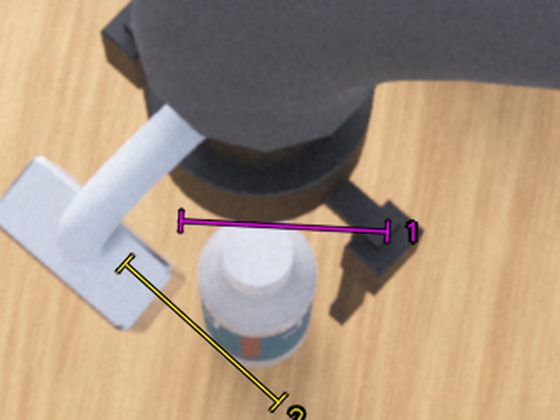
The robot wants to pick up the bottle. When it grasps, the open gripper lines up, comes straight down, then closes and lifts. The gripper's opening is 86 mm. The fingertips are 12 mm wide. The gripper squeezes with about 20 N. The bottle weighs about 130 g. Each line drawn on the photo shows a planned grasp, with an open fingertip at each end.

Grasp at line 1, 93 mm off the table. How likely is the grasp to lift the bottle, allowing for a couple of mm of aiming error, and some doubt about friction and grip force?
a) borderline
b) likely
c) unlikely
c
